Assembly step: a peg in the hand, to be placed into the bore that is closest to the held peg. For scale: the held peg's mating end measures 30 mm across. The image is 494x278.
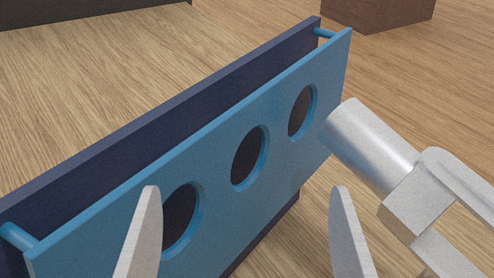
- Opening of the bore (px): (303, 113)
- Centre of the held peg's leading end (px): (337, 119)
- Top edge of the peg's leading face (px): (356, 97)
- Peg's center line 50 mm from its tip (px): (409, 184)
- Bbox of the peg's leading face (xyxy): [316, 97, 357, 140]
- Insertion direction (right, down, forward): [-0.83, -0.33, 0.45]
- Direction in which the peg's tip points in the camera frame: [-0.64, -0.66, 0.39]
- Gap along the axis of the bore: 19 mm
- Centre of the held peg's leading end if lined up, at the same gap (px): (334, 124)
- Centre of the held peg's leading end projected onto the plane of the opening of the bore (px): (305, 108)

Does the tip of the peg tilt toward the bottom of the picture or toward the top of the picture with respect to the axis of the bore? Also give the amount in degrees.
Up, 22°

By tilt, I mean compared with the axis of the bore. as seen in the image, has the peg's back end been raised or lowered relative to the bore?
it's been lowered.

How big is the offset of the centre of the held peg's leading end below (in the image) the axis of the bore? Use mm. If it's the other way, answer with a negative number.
-3

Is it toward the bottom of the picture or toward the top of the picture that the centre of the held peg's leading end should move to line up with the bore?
Down
